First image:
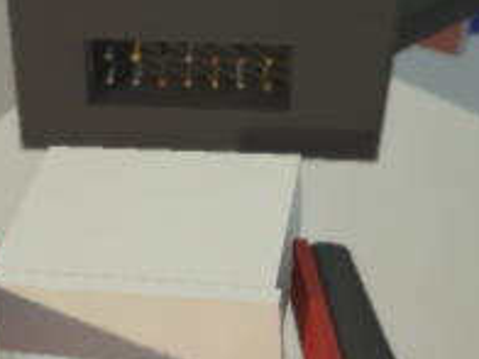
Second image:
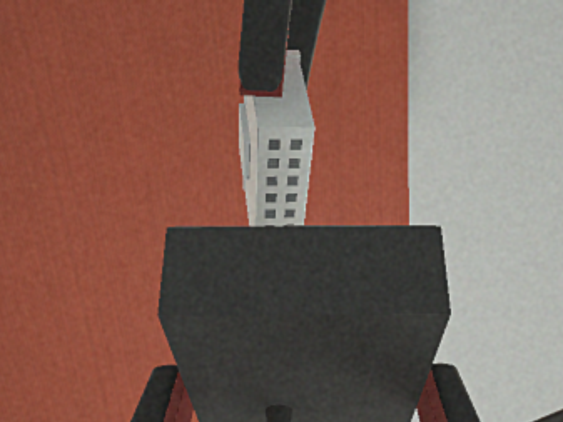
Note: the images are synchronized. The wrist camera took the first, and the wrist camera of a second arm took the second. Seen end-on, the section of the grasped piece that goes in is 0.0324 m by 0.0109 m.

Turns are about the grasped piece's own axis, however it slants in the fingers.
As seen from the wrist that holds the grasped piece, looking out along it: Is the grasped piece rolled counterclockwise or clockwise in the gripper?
Counterclockwise
